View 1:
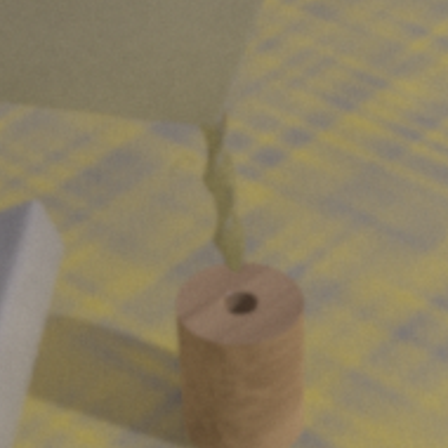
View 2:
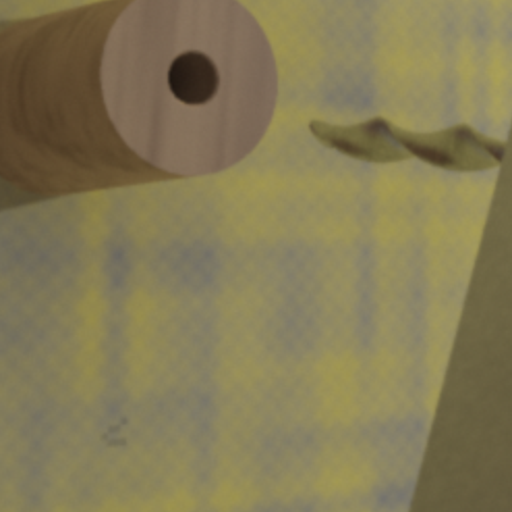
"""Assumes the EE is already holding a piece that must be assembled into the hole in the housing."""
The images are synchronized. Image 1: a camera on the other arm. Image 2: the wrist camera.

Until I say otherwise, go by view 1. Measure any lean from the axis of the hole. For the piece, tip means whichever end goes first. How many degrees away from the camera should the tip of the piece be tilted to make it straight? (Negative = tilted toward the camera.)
-8°
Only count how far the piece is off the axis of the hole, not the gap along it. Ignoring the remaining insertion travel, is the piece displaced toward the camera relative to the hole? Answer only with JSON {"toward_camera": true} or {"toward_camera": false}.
{"toward_camera": true}
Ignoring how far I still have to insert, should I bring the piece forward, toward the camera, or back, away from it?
I should bring it back.
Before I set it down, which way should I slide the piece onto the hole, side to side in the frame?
Right
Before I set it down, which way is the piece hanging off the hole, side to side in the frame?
Left
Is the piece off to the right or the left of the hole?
It's off to the left.
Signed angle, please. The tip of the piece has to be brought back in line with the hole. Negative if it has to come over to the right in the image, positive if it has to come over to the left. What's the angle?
5°
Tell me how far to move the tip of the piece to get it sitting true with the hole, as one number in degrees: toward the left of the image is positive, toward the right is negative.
5°
